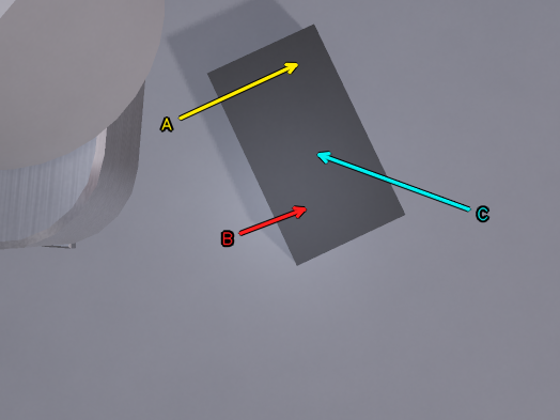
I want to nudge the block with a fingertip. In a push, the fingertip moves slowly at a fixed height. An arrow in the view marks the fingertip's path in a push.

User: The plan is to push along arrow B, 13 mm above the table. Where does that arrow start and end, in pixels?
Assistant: From (240, 233) to (303, 209)

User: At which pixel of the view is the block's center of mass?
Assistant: (304, 146)

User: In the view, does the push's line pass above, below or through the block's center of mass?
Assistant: Below it

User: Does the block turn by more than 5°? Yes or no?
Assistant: Yes
